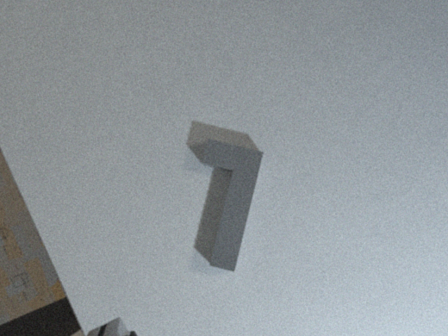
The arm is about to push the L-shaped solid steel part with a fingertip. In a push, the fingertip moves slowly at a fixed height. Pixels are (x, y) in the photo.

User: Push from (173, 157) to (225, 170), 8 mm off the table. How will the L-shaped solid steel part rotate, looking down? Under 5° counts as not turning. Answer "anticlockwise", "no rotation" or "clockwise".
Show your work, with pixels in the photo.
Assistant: In the photo, it goes mostly right.
The center of mass is at (233, 197).
The push's line passes above the center of mass.
Pushing right, above the center of mass, turns it clockwise.
Answer: clockwise
